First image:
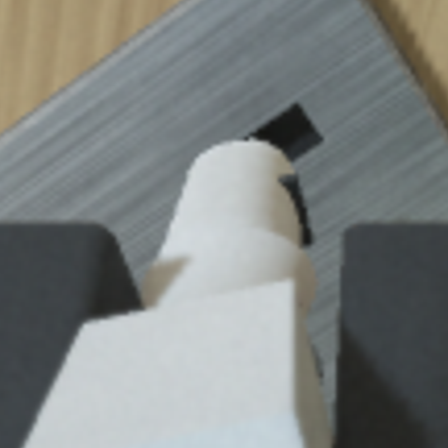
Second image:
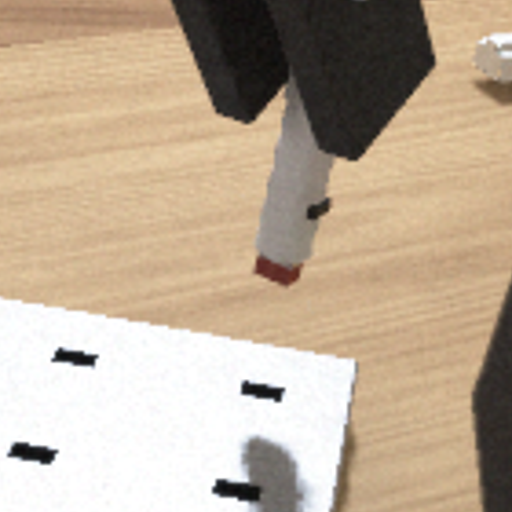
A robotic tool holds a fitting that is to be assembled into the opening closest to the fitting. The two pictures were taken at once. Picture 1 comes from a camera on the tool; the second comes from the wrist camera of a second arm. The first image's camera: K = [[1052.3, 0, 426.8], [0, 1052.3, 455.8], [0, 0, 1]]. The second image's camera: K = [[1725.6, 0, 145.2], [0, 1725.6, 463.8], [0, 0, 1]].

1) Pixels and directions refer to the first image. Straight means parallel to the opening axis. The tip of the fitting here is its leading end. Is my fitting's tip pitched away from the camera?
Yes.
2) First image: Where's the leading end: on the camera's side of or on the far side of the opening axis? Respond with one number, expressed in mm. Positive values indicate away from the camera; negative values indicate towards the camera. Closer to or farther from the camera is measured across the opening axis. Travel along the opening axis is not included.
-1.2
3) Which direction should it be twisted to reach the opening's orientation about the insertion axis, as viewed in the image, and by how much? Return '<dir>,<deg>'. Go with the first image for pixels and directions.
counterclockwise,22
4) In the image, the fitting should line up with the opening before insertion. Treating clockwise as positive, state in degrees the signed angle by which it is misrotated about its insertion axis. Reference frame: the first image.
+22°
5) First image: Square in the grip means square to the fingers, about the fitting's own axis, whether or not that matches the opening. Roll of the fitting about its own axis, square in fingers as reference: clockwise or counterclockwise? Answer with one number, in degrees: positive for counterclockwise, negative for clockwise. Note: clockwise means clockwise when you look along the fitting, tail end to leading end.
10
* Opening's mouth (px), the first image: [283, 140]
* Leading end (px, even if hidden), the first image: [246, 179]
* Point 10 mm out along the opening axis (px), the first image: [278, 168]
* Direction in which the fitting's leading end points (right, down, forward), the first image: [-0.11, -0.47, 0.88]
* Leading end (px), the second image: [276, 276]
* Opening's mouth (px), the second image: [262, 391]
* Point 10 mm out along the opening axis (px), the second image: [270, 338]
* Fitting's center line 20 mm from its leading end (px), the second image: [303, 159]
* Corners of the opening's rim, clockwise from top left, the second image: [242, 380], [285, 387], [282, 402], [238, 394]
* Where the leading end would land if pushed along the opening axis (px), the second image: [259, 382]
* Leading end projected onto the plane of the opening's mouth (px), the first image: [261, 122]
